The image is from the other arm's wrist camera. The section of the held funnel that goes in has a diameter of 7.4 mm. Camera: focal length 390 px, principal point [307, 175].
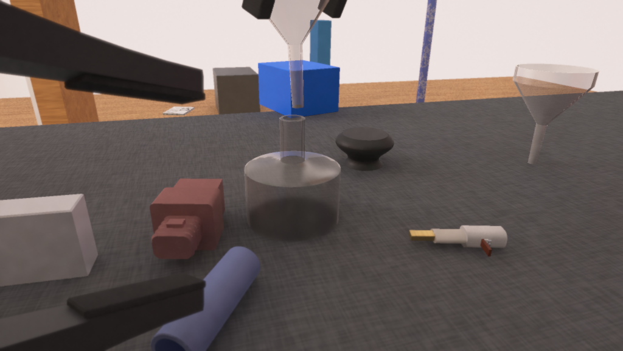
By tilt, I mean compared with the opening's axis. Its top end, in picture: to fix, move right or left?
right
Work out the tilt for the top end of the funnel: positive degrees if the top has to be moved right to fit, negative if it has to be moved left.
+3°
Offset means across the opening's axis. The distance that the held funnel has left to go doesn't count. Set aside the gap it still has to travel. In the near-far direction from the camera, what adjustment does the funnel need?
Move it nearer the camera.
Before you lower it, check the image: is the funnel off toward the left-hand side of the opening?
No
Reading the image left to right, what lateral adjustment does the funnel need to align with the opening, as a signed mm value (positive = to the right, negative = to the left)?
-3 mm
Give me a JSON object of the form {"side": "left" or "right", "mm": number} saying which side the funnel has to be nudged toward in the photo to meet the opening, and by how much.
{"side": "left", "mm": 3}
